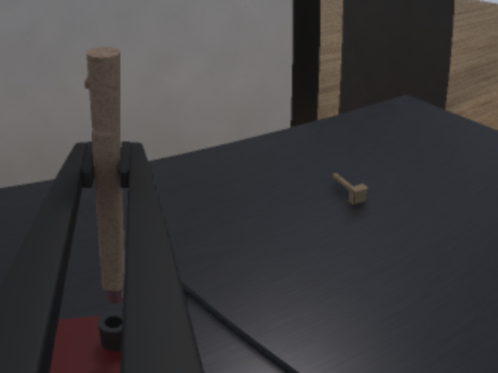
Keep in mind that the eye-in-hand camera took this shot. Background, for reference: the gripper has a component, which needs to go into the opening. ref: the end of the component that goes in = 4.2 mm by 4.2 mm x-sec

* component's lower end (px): [115, 298]
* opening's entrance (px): [113, 321]
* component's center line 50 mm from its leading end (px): [106, 139]
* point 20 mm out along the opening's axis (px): [106, 268]
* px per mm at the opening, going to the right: 3.6
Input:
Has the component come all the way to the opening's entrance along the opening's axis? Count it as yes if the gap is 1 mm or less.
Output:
no
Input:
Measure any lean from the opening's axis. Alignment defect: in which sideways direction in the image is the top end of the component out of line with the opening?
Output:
Right
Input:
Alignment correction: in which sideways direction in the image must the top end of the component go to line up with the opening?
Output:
Left
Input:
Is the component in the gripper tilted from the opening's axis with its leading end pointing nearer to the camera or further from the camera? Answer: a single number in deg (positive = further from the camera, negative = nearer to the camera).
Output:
3
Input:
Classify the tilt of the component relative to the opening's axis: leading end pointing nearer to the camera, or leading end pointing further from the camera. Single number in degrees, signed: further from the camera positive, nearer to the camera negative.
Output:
3
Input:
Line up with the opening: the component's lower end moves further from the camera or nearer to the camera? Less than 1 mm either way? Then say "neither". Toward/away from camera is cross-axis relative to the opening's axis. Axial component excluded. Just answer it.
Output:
neither
